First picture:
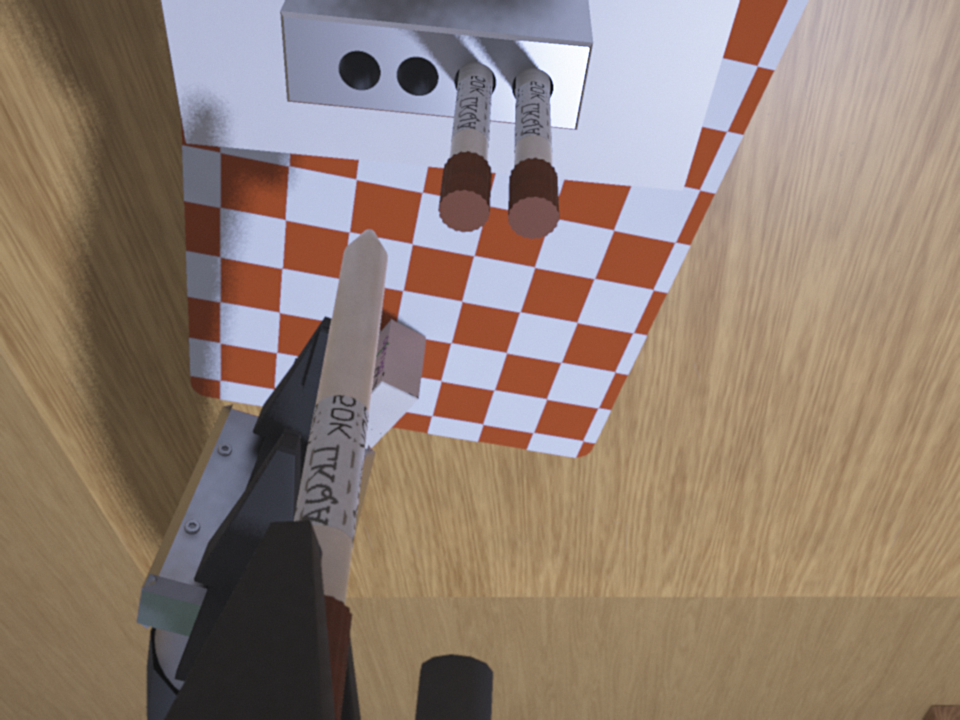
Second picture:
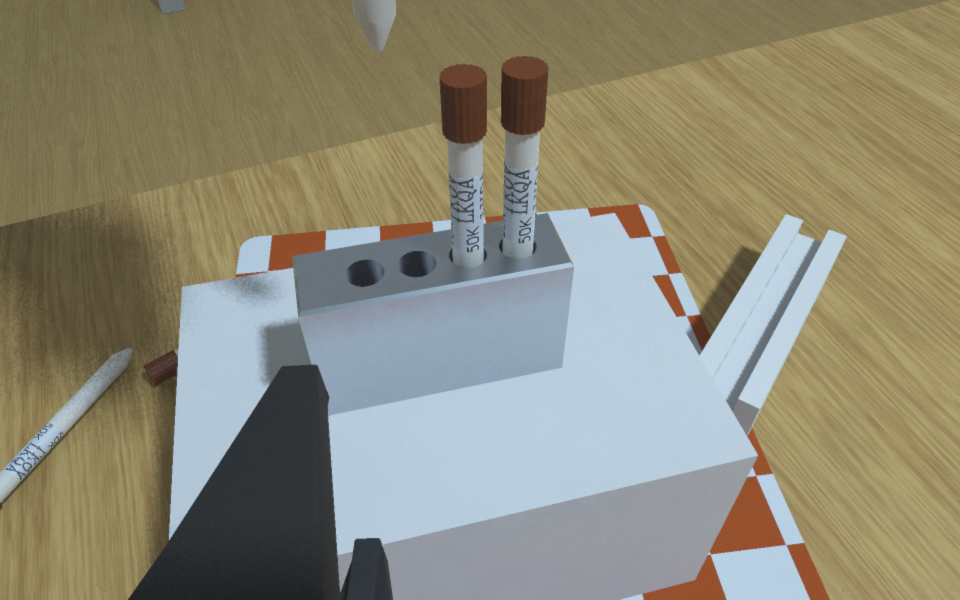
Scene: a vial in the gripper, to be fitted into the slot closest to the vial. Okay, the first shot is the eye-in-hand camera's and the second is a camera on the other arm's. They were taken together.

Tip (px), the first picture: (369, 233)
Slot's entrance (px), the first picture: (417, 76)
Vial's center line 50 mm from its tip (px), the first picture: (341, 414)
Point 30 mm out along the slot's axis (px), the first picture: (406, 139)
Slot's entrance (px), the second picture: (417, 263)
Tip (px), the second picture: (378, 49)
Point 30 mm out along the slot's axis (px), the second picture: (408, 177)
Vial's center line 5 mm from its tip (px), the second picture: (376, 26)
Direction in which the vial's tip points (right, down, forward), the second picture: [-0.02, 0.72, 0.70]
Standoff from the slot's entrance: 65 mm
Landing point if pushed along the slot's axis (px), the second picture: (403, 268)
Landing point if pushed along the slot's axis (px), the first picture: (402, 78)

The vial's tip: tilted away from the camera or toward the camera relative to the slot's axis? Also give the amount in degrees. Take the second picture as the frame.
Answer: Toward, 2°

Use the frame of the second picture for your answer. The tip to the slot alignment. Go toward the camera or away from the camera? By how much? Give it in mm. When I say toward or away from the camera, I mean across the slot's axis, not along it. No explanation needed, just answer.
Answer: Away, 1 mm
